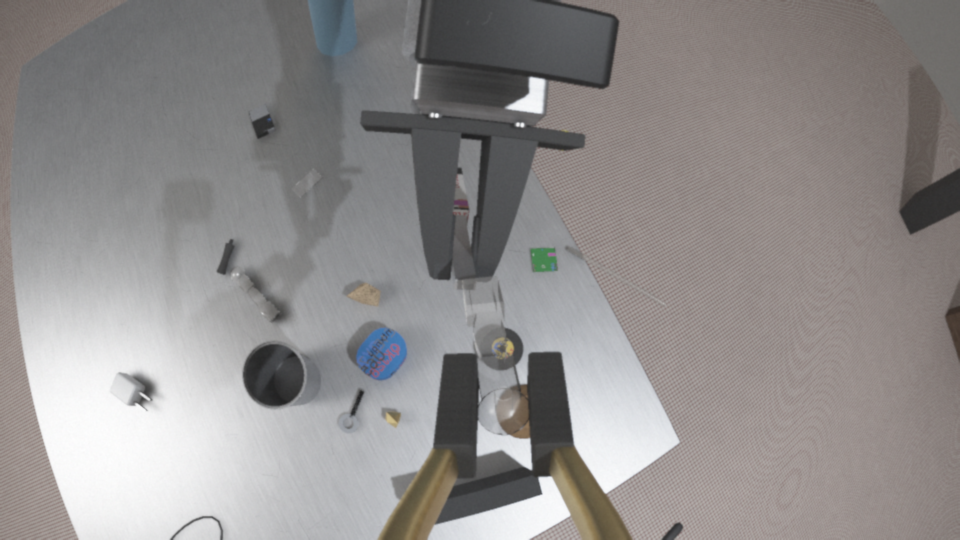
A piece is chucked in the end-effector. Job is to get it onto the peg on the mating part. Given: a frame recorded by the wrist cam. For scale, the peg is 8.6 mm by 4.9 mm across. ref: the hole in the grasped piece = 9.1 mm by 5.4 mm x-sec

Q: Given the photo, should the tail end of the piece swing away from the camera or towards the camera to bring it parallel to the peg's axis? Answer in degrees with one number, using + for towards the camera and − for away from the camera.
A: -1
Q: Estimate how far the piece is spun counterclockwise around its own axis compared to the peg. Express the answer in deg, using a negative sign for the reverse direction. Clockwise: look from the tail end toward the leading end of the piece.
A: 11
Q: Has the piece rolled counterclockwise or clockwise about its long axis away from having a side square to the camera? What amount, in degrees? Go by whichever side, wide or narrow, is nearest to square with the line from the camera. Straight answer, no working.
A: 6 degrees clockwise
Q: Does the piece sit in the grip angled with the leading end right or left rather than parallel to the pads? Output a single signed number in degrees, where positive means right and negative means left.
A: -8
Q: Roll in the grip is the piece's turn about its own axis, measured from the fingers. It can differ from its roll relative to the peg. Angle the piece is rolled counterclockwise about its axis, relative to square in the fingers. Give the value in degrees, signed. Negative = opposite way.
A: 0
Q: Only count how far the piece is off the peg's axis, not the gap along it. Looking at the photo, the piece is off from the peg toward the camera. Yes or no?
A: No
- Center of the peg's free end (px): (465, 286)
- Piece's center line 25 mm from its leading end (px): (488, 329)
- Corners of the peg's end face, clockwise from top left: (457, 283), (474, 284), (473, 290), (456, 289)
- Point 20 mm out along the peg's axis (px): (470, 320)
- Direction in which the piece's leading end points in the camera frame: [-0.11, -0.55, 0.83]
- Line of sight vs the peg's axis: 37 degrees
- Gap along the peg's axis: 1.1 mm
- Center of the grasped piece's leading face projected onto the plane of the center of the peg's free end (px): (480, 286)
